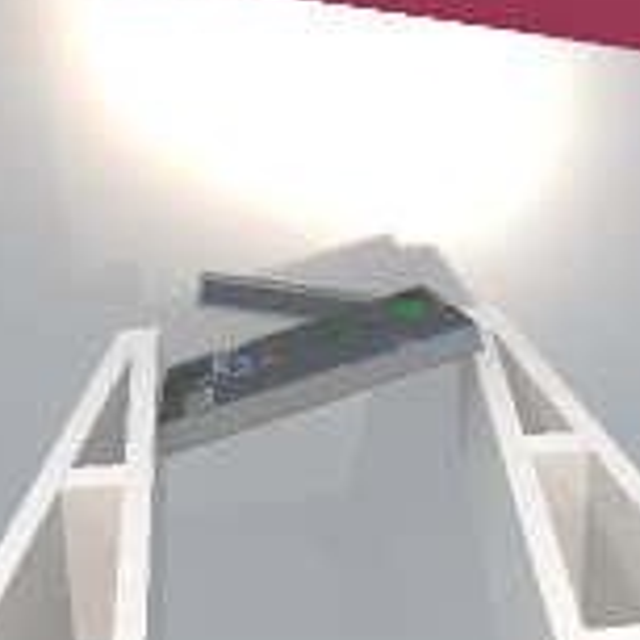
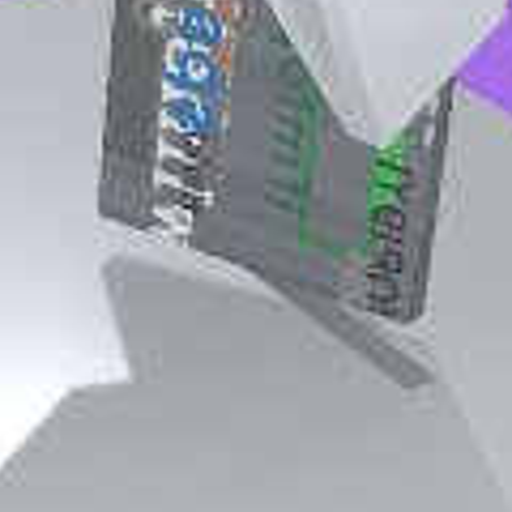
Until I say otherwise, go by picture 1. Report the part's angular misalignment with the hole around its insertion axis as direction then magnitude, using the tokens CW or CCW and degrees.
CCW 25
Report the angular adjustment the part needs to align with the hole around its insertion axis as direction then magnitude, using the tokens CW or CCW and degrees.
CW 25
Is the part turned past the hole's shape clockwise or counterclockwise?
counterclockwise
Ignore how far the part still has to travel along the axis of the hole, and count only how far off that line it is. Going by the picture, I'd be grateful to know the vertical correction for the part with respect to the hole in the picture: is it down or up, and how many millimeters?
Up, 2.1 mm
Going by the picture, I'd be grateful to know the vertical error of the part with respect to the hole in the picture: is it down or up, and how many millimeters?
Down, 2.1 mm
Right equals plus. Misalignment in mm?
-3.4 mm
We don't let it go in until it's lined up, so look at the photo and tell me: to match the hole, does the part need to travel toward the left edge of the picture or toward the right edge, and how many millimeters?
Toward the right edge, 3.4 mm
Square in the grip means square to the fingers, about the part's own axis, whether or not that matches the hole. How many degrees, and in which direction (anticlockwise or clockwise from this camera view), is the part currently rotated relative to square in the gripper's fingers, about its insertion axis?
14°, anticlockwise
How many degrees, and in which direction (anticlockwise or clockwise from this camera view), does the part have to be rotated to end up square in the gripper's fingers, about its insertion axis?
14°, clockwise
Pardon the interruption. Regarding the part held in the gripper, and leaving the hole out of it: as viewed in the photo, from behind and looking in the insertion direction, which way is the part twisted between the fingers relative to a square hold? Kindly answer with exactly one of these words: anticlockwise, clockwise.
anticlockwise
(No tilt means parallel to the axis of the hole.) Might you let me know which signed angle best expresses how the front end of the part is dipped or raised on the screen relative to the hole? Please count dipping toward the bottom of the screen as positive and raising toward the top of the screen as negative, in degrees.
+5°
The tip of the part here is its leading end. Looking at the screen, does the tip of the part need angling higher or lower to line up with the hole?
Higher
